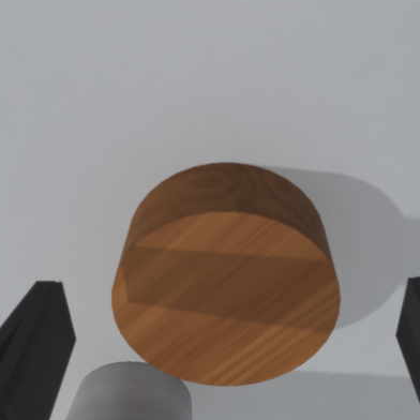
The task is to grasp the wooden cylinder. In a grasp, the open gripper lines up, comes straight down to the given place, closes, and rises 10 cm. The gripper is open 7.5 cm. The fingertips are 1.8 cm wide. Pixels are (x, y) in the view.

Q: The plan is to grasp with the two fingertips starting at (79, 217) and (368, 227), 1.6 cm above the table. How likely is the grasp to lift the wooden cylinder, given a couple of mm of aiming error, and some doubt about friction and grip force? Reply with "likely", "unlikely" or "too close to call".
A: too close to call
